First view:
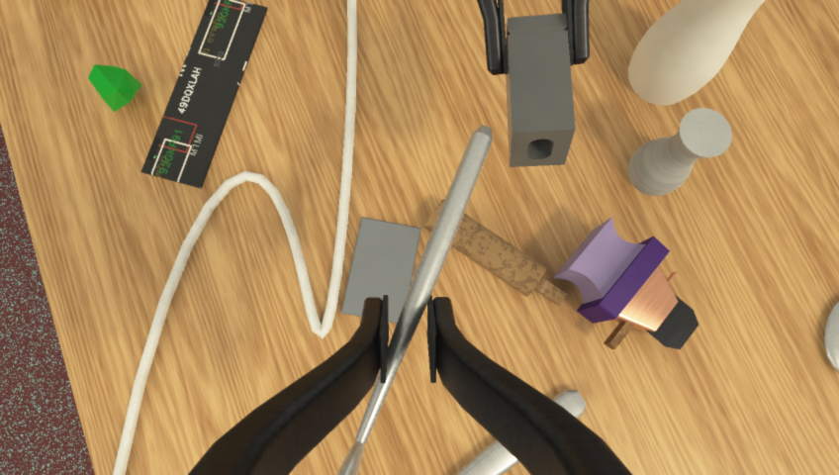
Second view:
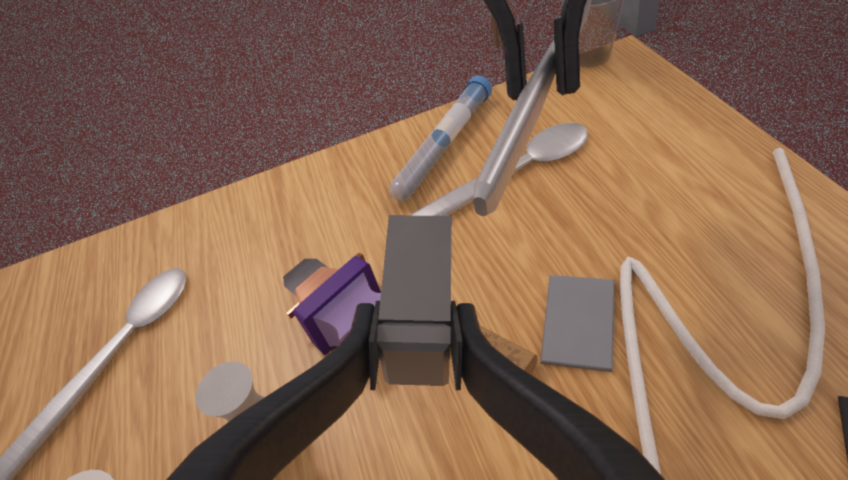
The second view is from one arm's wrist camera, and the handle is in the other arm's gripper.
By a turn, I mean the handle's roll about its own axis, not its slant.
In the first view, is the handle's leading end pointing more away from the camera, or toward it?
Away
